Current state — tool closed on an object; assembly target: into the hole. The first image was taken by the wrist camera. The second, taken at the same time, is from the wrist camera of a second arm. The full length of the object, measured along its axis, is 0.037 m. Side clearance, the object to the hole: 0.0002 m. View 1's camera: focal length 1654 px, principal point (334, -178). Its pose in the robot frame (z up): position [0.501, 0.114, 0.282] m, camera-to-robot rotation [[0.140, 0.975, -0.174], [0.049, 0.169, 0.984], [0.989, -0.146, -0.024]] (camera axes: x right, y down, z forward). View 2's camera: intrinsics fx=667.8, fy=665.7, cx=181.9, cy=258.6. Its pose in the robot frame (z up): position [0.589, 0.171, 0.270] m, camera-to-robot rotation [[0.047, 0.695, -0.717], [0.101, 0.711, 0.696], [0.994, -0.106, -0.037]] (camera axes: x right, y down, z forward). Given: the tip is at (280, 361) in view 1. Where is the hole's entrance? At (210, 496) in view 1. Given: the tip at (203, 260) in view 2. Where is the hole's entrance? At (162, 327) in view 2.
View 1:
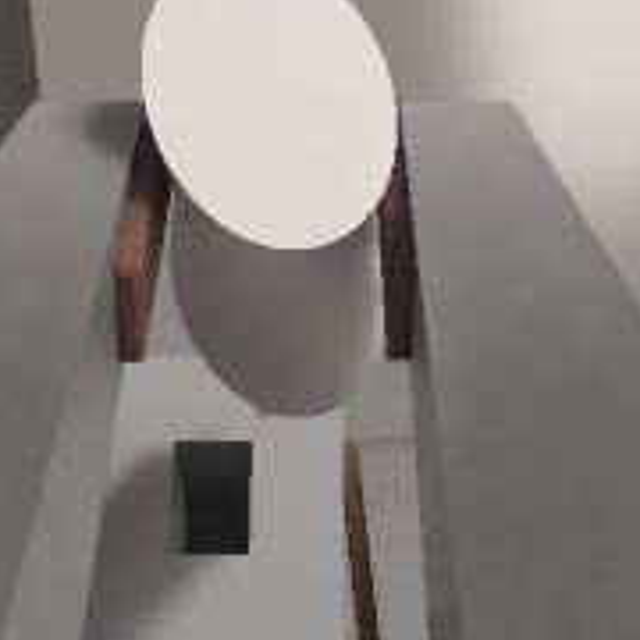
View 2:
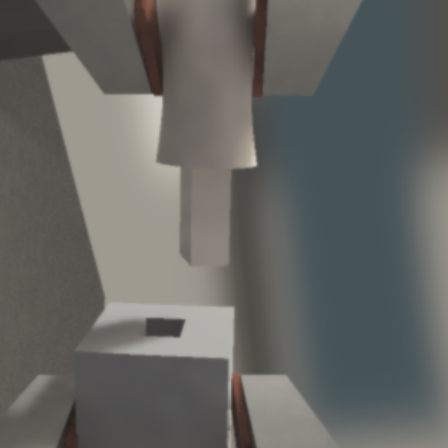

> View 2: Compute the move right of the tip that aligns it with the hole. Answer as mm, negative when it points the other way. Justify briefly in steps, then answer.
Tip at (203, 260), hole at (162, 327)
Gap along the axis ≈ 8.5 mm
Pushed straight in, it lands at (202, 314)
Its miss has a component of 40.1 px right
Scale that way ≈ 6.78 px/mm
Offset = 40.1 / 6.78 = 5.9 mm
Answer: -5.9

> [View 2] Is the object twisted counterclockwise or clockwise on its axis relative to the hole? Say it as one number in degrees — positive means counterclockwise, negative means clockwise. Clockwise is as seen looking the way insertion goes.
17

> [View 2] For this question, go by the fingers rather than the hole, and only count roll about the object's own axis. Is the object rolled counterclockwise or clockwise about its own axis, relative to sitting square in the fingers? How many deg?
Counterclockwise, 17 degrees

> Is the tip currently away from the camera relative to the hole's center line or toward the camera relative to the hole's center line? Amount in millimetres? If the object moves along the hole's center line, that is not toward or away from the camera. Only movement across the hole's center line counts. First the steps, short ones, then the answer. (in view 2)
View 2: tip at (203, 260), hole at (162, 327)
View 1: tip at (280, 361), hole at (210, 496)
Let g be the gap along the axis, d the offset away from view 2's camera, and s the offset to the right in view 2
s ≈ 5.9 mm
In view 2 it looks 10.0 mm out along the axis: 0.95 g + 0.32 d - 0.01 s = 10.0
In view 1 it looks 8.3 mm out along the axis: 0.34 g + 0.94 d - 0.08 s = 8.3
Solving: g = 8.5 mm, d = 6.3 mm
Answer: Away, 6.3 mm

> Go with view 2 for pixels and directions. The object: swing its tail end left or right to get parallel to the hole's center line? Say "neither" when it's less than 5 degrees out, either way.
neither
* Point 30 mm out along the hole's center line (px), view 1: (186, 320)
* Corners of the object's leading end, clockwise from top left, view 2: (179, 255), (215, 253), (228, 265), (190, 267)
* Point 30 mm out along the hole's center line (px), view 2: (162, 113)
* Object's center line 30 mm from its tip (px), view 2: (206, 51)
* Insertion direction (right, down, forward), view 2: [-0.01, 0.98, 0.22]
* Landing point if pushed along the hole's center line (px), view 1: (282, 407)

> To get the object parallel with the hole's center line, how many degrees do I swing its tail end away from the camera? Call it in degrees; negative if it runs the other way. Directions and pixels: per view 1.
0
